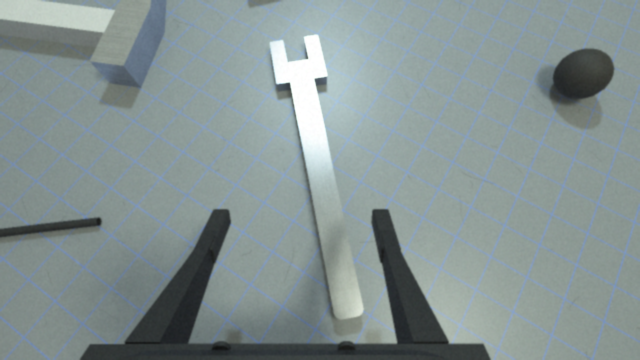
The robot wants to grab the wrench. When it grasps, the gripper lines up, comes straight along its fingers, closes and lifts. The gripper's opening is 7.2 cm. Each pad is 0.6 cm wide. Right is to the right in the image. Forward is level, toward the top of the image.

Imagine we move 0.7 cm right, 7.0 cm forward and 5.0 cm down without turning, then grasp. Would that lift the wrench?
Yes

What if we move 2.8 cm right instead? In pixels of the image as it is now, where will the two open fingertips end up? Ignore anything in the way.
[285, 216] and [426, 215]

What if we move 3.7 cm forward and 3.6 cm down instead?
[249, 174] and [360, 174]

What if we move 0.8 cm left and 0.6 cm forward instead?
[215, 204] and [354, 204]

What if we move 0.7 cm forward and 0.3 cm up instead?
[230, 201] and [371, 201]
